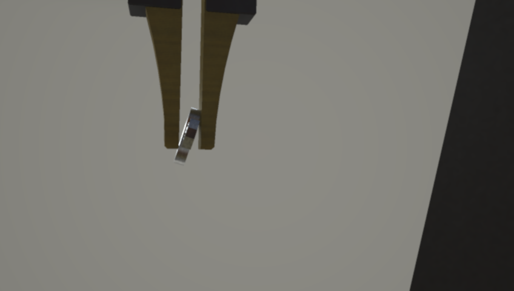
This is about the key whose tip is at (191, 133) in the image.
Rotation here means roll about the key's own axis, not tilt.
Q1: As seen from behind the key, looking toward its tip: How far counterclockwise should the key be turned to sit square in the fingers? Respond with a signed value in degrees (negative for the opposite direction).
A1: -16

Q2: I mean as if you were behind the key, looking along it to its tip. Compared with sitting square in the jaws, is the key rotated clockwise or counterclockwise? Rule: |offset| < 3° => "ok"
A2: counterclockwise

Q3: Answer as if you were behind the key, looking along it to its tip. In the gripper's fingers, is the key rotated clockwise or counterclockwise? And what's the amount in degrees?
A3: 16° counterclockwise

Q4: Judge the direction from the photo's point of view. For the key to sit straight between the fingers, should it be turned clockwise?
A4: no
